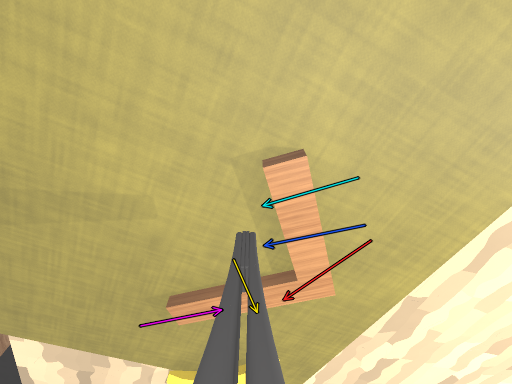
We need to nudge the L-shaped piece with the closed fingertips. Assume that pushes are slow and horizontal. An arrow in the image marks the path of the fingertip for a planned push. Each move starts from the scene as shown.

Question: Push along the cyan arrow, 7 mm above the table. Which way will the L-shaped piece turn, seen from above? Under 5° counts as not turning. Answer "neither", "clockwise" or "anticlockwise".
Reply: anticlockwise

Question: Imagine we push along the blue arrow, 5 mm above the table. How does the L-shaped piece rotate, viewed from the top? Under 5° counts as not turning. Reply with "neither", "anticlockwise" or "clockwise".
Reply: anticlockwise

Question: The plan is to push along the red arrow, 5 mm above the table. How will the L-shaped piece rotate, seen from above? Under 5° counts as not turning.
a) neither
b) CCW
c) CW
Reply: c
